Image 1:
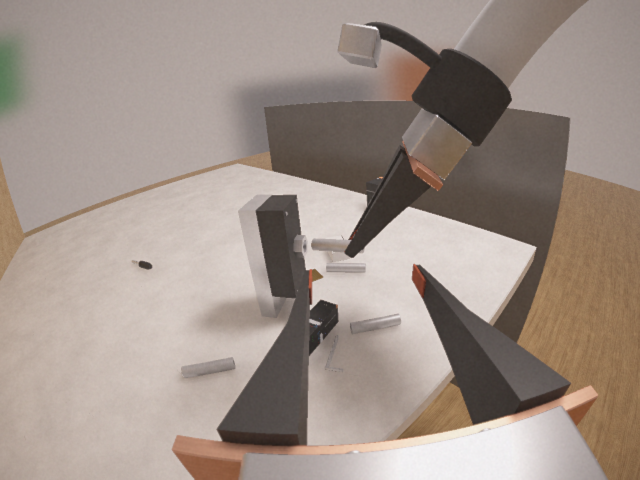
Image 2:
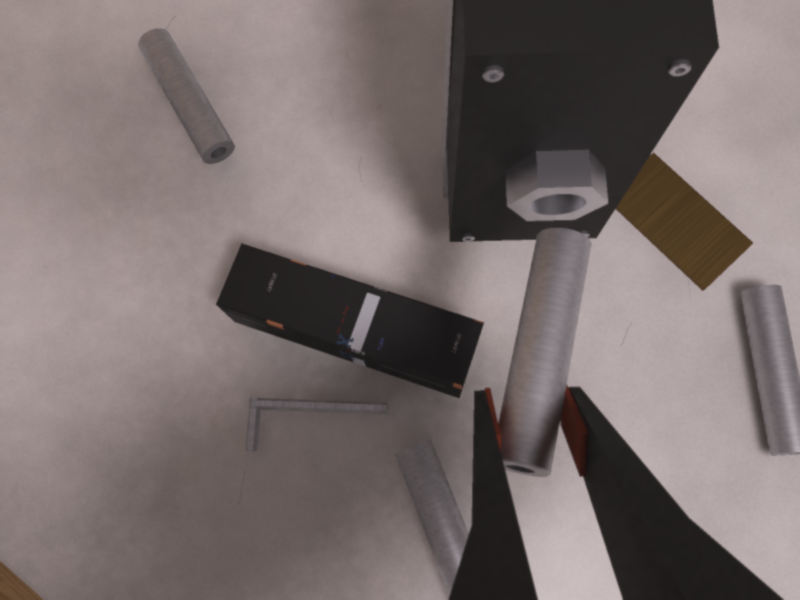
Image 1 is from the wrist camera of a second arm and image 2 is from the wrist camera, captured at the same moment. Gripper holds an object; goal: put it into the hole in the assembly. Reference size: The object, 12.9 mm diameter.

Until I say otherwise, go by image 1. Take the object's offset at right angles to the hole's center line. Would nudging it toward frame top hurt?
Yes

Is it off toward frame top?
Yes

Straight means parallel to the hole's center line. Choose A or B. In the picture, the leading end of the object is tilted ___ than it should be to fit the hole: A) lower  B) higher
B

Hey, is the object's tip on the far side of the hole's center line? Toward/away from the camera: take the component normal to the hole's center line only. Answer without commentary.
No

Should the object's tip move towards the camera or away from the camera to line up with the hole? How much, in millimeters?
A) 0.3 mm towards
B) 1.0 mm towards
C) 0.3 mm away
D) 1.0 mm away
D

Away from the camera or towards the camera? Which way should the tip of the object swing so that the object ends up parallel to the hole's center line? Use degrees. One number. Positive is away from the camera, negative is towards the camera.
-16

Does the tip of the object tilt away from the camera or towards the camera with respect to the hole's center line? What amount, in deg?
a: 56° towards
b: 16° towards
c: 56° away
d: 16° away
d
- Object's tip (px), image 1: (314, 244)
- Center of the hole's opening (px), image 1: (305, 246)
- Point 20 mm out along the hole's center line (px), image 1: (323, 246)
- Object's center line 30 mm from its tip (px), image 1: (339, 245)
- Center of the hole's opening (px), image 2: (557, 204)
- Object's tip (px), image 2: (563, 241)
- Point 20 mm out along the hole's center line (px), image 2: (563, 283)
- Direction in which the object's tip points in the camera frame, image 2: [0.24, -0.91, 0.34]
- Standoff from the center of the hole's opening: 10.3 mm
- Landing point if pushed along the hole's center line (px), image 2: (560, 200)
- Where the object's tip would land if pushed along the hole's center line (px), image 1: (304, 244)
